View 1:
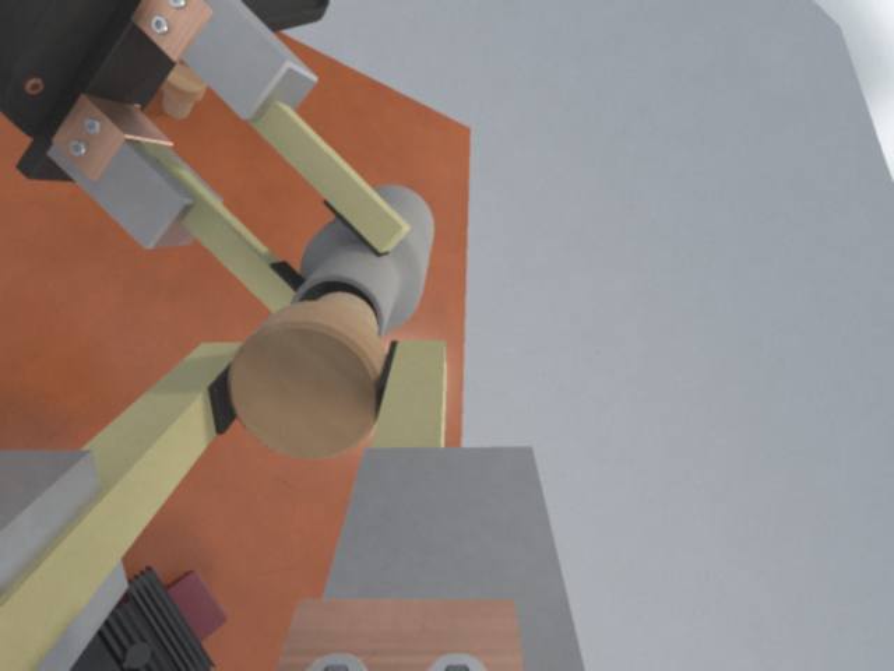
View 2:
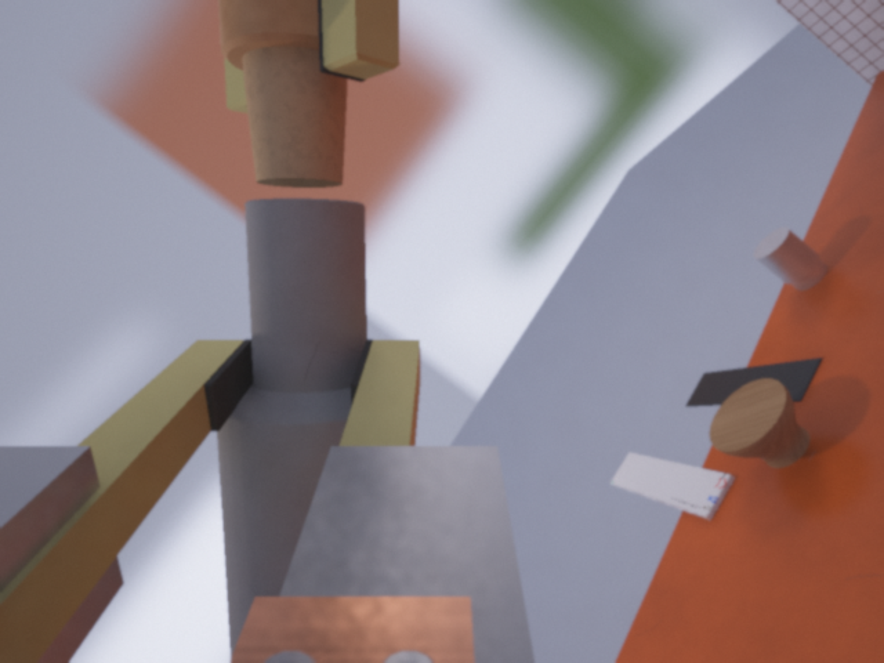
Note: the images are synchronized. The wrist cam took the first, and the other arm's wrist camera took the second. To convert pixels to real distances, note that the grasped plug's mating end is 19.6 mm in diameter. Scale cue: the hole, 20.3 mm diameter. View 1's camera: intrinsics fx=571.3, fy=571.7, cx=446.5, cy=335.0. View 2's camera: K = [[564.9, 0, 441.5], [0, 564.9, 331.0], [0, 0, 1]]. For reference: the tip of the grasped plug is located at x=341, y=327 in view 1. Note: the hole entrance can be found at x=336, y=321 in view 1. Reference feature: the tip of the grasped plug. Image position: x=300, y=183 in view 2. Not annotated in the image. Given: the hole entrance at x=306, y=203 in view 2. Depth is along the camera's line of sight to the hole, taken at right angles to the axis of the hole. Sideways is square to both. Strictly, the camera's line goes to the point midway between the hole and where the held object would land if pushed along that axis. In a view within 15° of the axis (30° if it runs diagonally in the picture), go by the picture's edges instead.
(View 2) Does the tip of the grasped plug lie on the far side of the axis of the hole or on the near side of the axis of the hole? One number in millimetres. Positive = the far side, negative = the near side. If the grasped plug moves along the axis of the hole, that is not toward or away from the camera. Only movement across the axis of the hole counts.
+1.8

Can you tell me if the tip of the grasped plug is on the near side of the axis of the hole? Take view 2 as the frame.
No
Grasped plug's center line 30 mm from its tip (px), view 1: x=311, y=381
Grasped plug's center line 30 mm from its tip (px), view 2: x=294, y=24
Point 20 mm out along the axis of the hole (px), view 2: x=302, y=98
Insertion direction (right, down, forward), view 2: [0.00, 0.99, 0.14]
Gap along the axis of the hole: 4.0 mm
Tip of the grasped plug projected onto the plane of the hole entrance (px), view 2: x=300, y=203
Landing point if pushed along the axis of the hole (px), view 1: x=344, y=321
